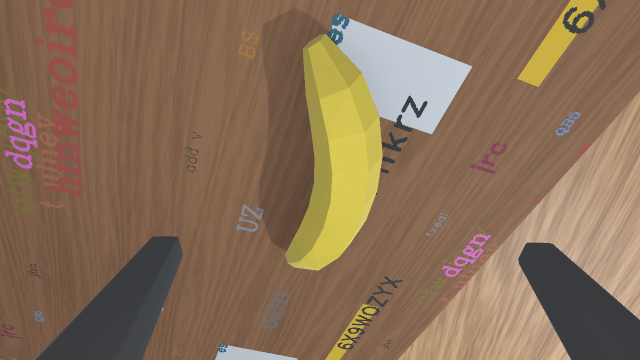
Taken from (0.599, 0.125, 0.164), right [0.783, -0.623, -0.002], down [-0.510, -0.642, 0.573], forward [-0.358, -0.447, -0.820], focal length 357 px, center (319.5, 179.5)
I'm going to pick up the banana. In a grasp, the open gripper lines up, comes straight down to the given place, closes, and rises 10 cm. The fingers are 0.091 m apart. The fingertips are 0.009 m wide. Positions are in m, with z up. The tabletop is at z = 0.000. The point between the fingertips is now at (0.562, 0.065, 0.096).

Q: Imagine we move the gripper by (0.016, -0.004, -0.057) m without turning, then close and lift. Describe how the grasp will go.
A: The fingers miss it, and close on air.

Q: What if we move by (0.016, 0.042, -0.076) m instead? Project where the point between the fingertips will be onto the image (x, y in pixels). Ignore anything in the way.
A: (306, 18)

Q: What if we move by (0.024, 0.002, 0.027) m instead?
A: (465, 293)

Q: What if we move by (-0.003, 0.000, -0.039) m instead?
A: (337, 173)

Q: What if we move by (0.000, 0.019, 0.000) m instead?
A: (307, 205)

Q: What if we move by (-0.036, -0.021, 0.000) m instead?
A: (300, 332)

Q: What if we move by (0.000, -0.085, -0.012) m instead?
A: (473, 345)

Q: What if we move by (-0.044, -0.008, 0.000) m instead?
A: (253, 323)
